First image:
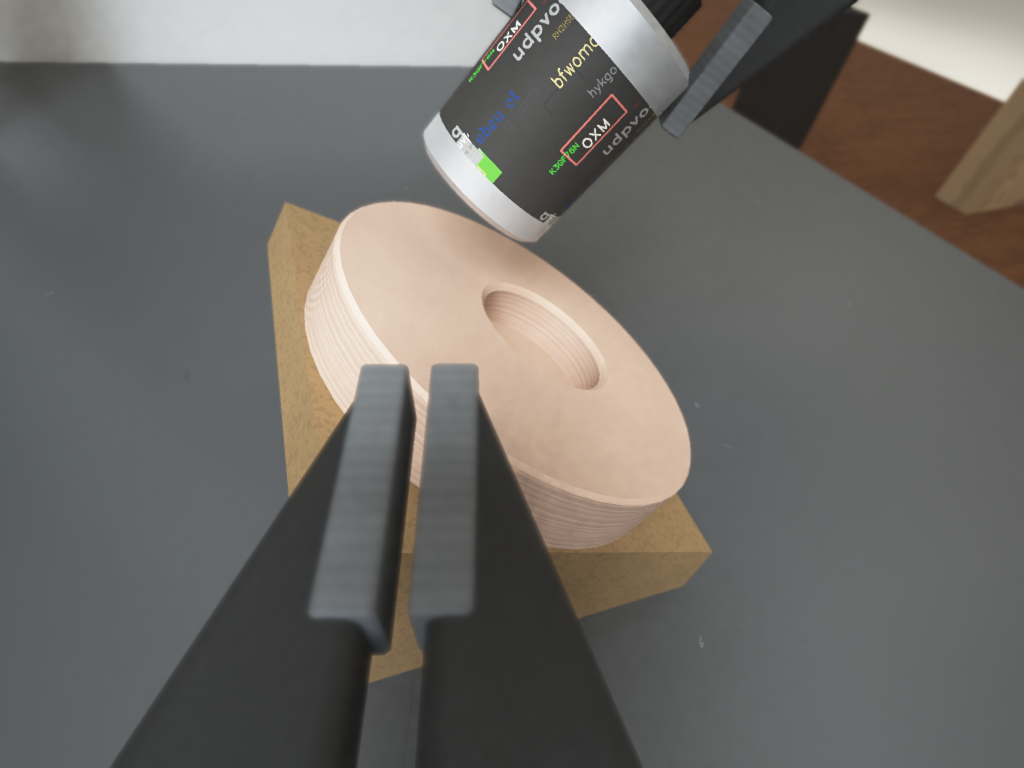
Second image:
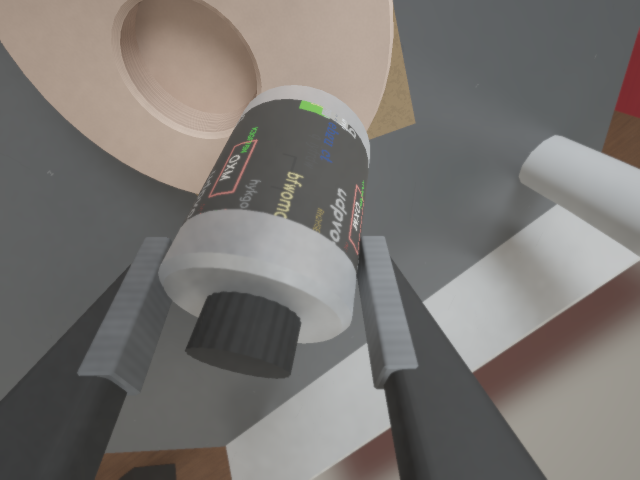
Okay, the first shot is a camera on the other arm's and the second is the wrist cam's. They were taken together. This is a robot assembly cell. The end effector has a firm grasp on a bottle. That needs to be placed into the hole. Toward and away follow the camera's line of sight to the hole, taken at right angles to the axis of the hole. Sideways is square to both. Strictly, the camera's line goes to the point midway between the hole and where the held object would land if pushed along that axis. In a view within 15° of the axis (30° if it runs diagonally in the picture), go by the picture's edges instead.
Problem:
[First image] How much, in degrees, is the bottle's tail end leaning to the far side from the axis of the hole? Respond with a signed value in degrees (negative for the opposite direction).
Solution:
2.7

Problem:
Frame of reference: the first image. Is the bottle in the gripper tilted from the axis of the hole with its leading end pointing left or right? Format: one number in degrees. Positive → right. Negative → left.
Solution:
-8.9

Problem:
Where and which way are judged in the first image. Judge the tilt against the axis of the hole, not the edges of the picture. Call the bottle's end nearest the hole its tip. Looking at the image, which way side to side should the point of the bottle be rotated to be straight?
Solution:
Right

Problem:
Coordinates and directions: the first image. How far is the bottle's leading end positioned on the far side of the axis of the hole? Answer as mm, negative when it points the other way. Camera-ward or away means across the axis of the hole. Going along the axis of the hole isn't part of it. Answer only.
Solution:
2.4

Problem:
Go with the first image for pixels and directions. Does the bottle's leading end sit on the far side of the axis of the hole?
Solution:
yes

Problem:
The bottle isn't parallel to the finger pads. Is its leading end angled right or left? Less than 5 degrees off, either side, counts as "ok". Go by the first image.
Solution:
left

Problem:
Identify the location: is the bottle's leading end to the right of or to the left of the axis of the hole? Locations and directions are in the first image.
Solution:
left

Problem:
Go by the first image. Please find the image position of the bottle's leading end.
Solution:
(480, 190)

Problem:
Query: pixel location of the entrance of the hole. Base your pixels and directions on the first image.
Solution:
(547, 333)

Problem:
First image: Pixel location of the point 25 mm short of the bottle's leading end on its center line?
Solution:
(535, 126)

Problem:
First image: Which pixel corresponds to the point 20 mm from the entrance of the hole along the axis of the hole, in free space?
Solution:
(583, 288)

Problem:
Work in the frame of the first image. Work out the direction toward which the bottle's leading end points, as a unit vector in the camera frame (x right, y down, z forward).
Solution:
[-0.68, 0.60, 0.43]

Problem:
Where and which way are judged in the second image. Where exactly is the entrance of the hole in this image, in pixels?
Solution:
(191, 78)

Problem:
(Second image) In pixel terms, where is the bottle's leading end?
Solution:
(304, 148)

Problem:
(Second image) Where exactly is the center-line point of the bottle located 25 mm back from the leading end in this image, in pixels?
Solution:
(288, 199)

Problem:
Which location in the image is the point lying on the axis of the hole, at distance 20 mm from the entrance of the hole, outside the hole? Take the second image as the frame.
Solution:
(176, 108)

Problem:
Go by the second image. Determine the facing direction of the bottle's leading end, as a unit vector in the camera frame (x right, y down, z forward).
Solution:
[0.17, -0.82, 0.55]

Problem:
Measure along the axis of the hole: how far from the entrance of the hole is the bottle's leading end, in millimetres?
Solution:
24.8 mm

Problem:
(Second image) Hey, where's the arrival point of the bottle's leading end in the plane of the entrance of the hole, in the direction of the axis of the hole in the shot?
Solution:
(306, 109)

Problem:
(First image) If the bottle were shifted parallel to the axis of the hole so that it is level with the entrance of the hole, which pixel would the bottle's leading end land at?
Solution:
(441, 253)

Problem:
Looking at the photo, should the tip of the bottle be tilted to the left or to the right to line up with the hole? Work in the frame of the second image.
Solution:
To the left.

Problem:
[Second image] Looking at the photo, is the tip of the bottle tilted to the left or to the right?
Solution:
To the right.
